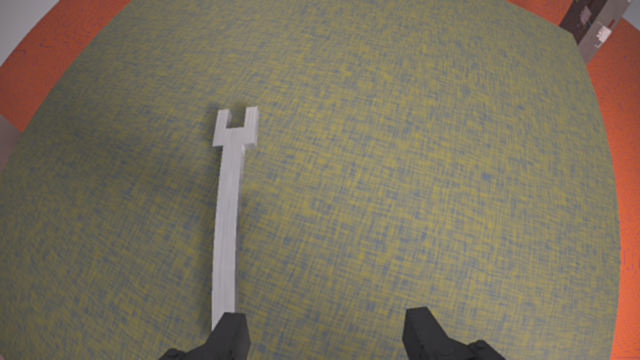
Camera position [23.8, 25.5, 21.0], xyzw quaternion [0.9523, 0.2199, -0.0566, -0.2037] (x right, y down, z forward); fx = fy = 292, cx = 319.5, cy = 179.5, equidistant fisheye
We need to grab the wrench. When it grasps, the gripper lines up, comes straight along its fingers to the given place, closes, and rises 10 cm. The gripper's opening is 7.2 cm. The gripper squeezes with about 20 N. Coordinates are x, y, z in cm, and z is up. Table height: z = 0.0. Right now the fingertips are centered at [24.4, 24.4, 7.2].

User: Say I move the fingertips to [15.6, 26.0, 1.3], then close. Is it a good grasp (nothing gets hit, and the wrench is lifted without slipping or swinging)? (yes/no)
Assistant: yes
